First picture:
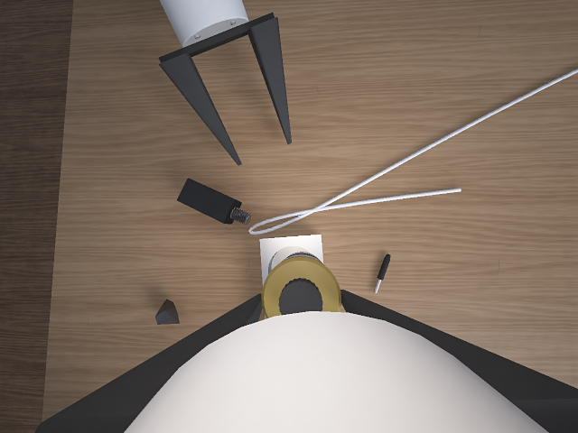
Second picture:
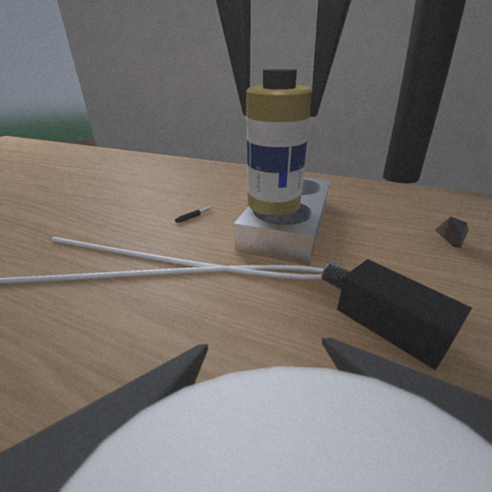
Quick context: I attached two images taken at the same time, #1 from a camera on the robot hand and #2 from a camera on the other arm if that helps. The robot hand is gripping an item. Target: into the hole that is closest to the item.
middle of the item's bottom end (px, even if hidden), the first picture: [302, 275]
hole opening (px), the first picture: [293, 271]
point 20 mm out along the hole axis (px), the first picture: [292, 274]
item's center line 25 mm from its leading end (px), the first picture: [301, 278]
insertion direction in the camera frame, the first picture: [0.06, 0.07, 1.00]
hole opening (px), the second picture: [282, 211]
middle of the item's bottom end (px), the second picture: [273, 204]
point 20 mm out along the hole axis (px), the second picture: [283, 191]
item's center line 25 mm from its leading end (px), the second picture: [274, 180]
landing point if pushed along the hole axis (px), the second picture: [273, 208]
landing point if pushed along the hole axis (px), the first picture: [302, 274]

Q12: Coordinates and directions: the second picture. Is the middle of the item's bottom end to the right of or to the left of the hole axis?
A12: left

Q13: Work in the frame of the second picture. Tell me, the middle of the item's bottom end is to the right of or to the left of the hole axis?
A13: left

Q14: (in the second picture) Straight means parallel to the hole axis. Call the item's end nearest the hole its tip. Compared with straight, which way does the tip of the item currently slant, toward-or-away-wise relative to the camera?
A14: Away from the camera

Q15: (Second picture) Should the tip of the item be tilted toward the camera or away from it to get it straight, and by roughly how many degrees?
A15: Toward the camera, 3°

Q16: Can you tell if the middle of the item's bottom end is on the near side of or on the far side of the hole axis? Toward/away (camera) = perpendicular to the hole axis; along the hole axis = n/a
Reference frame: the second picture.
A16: far side

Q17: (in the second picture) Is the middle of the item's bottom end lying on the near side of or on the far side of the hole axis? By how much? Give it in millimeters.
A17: 6.2 mm to the far side

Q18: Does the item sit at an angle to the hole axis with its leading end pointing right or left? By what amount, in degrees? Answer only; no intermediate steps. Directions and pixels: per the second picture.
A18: 0 deg

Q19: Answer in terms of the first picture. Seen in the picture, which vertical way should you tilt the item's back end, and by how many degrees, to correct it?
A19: Down, 3°

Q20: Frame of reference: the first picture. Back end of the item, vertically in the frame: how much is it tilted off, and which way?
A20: 3°, up
